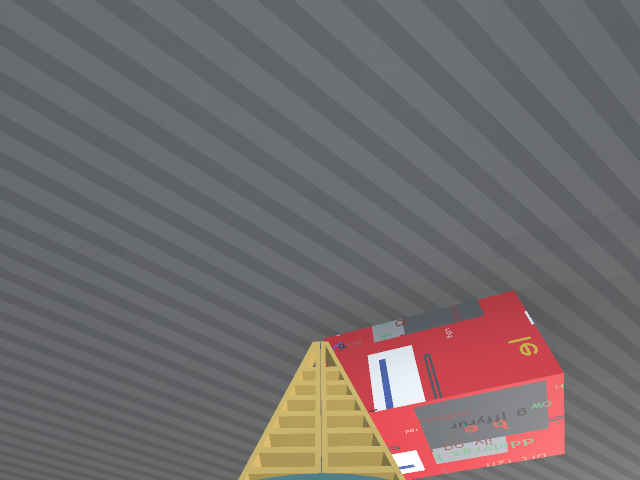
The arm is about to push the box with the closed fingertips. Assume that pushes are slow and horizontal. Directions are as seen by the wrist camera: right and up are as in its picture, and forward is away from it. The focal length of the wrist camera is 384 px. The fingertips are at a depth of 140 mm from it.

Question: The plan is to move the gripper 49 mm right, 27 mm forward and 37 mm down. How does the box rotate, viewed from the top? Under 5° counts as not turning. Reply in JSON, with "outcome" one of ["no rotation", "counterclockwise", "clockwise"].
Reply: {"outcome": "no rotation"}

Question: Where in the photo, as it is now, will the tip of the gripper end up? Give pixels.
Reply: (432, 416)

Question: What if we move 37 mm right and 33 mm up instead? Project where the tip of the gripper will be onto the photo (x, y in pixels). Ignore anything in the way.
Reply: (421, 258)

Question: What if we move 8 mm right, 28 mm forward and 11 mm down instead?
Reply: (338, 356)

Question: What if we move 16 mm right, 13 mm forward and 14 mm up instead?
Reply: (361, 303)
